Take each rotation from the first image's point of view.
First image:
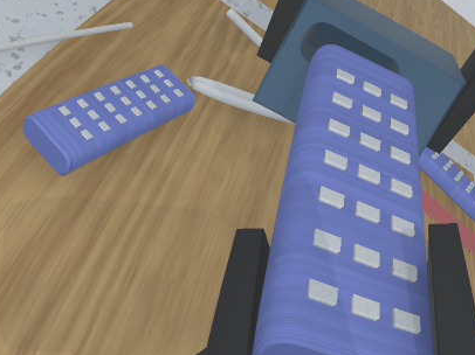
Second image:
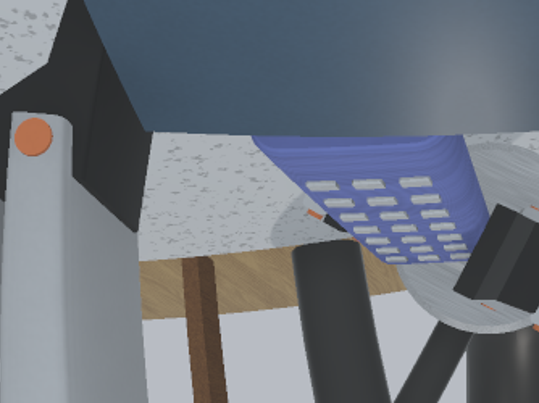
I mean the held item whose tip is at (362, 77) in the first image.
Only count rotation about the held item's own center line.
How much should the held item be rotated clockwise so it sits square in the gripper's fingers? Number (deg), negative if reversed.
-31
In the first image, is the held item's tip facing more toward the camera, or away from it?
away
